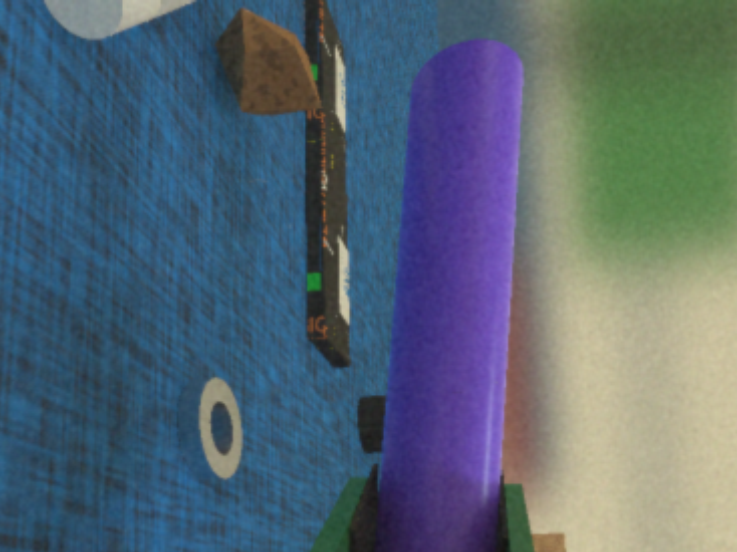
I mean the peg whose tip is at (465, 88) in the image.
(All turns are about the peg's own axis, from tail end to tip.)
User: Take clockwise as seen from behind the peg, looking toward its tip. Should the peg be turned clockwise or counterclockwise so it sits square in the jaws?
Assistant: Counterclockwise
